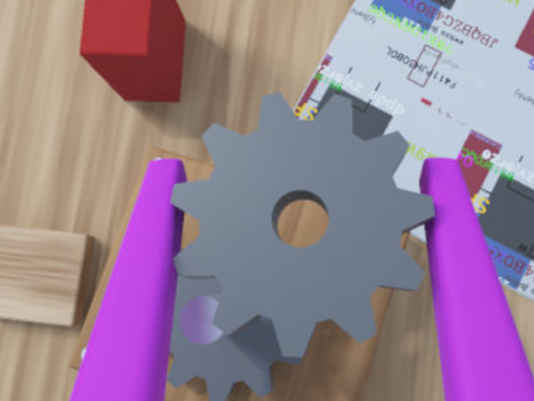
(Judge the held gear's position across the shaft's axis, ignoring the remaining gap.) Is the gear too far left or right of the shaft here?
right

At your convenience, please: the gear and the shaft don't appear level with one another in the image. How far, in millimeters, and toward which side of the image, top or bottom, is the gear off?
Toward the top, 18.8 mm

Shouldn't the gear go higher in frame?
No

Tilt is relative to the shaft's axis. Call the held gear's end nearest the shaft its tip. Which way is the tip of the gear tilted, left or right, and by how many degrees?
Right, 2.4 degrees

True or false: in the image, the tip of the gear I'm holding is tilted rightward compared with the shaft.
True

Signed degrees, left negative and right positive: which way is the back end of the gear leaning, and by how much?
-2.4°
